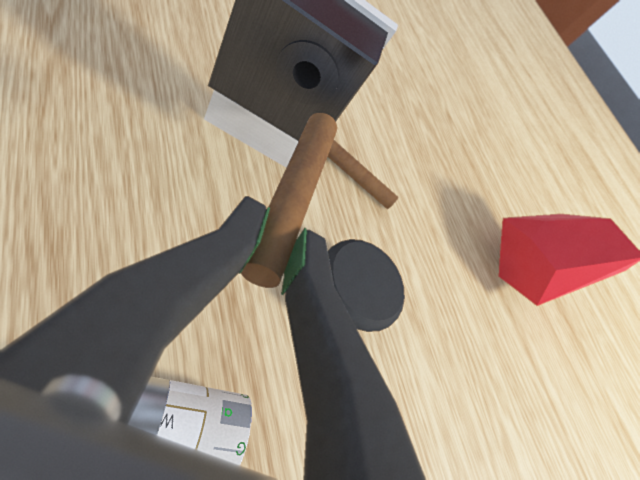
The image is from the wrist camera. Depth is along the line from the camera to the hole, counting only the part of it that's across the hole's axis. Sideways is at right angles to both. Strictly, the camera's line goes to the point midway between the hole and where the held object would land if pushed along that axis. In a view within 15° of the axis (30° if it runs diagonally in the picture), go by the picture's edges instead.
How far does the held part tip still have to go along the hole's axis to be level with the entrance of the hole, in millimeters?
24 mm

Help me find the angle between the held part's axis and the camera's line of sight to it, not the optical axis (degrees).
38

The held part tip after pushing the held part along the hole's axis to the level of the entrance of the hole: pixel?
[337, 89]

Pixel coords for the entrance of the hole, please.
[306, 75]

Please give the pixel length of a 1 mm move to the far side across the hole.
2.4

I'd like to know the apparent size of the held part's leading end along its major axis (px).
31

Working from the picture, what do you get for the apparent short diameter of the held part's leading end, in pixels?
25

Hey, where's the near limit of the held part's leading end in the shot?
[328, 114]

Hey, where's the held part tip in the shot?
[322, 126]

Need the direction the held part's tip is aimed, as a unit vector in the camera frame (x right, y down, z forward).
[0.25, -0.76, 0.60]

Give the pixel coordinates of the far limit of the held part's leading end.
[316, 137]

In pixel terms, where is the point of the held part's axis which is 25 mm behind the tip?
[302, 174]
